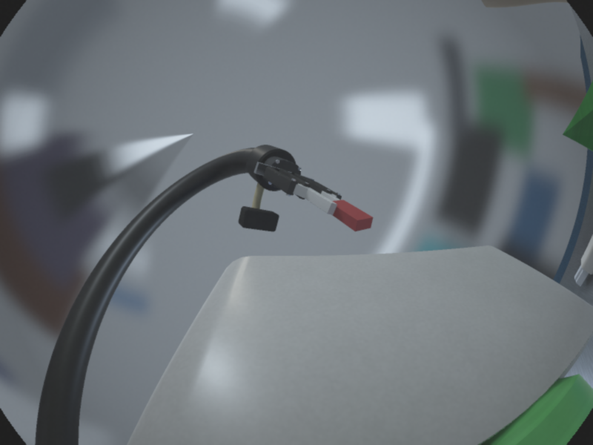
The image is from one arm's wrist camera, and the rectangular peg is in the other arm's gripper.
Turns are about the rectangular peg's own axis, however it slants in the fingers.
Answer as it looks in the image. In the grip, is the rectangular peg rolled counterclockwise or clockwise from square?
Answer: counterclockwise
